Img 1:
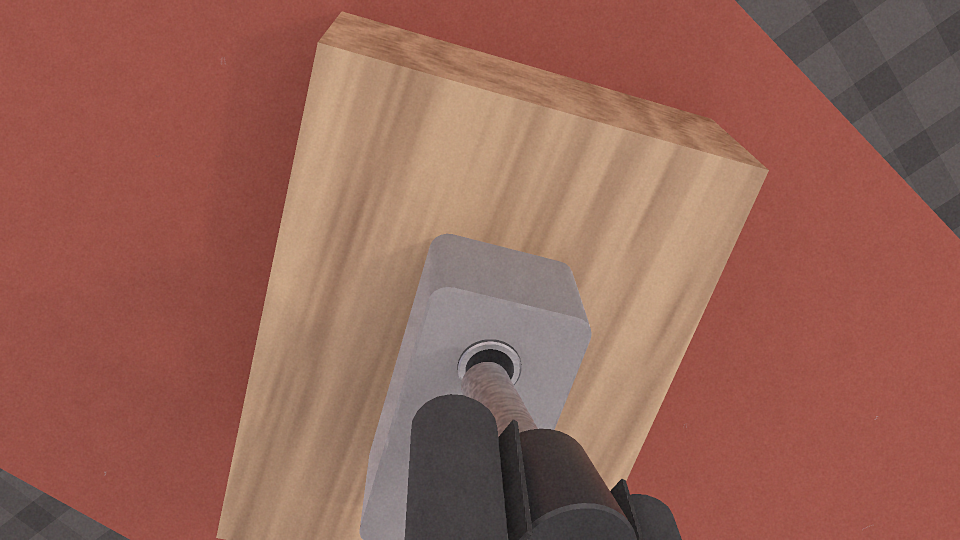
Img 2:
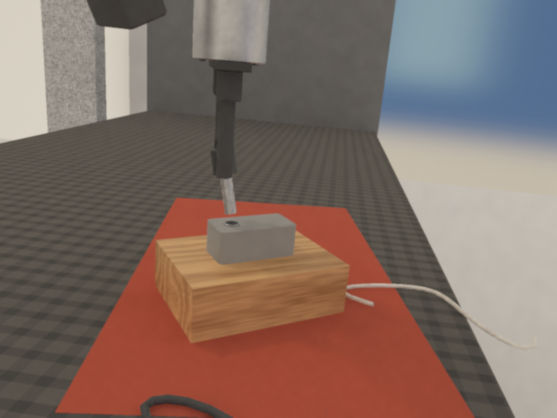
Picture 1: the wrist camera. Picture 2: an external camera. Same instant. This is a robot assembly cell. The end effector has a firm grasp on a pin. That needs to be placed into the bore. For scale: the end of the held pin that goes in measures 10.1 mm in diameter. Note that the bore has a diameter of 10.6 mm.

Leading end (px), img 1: (484, 384)
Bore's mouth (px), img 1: (489, 370)
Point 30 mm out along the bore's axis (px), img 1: (498, 458)
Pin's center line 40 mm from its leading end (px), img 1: (542, 501)
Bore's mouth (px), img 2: (231, 222)
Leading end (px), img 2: (230, 213)
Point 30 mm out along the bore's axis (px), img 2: (233, 189)
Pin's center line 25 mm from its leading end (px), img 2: (226, 184)
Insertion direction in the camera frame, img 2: [-0.08, 0.95, 0.29]
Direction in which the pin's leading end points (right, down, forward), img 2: [0.11, 0.97, 0.22]
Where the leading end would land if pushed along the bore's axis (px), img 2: (230, 223)
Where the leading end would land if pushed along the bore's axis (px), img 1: (482, 358)
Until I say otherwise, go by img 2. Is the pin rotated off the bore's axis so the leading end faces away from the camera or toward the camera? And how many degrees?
Toward, 5.0 degrees
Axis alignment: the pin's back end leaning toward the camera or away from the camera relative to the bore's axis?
Away
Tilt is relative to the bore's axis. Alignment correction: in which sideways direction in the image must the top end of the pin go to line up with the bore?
Right
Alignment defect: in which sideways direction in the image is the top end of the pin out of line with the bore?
Left
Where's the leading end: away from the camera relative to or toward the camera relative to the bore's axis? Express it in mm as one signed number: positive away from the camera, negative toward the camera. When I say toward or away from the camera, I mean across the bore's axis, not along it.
-3.0
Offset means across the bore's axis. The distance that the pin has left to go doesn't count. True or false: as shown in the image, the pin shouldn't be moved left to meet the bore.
True
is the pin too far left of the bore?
yes
